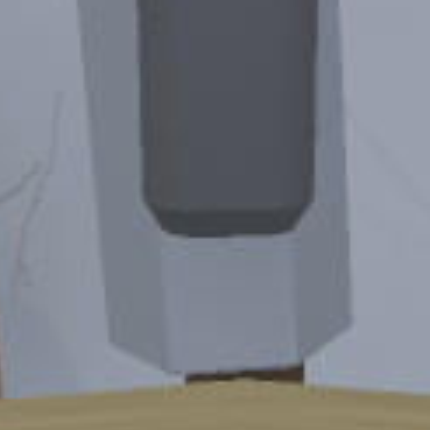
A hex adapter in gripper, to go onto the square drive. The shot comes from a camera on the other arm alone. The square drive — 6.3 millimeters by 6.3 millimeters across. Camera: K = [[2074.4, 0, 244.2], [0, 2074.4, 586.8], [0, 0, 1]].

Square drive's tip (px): (244, 358)
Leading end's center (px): (231, 338)
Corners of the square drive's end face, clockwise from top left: (187, 337), (302, 337), (305, 380), (184, 380)
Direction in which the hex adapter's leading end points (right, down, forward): [0.06, 0.90, 0.43]
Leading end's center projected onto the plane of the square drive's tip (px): (231, 347)
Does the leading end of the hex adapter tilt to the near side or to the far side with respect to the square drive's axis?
Near side
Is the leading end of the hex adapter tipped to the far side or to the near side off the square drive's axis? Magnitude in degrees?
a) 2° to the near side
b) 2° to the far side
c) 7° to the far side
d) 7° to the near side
a
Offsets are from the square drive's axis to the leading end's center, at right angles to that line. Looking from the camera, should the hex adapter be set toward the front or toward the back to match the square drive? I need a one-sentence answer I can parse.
It should be set toward the front.
